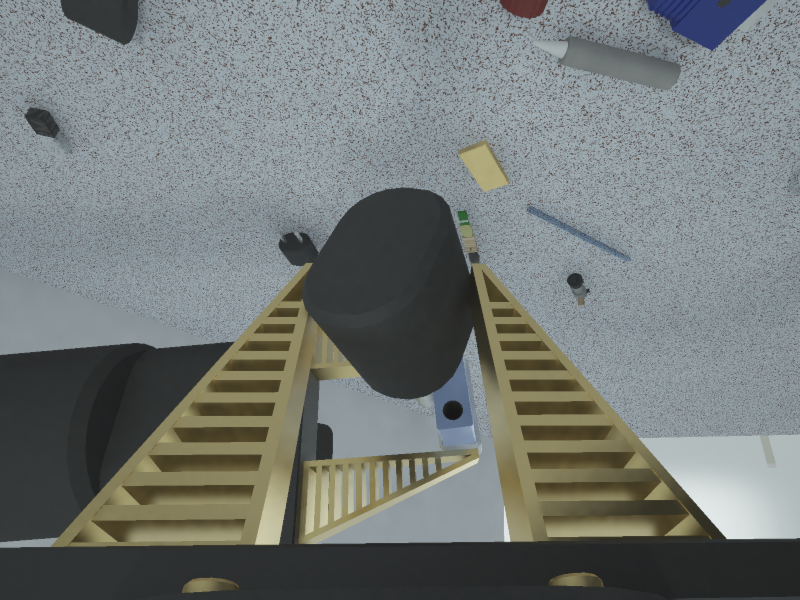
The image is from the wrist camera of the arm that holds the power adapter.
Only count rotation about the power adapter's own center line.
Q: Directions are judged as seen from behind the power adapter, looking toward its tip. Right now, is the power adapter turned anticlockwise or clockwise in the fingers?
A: clockwise
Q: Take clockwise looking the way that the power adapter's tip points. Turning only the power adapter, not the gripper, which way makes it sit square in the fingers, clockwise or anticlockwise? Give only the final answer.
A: anticlockwise
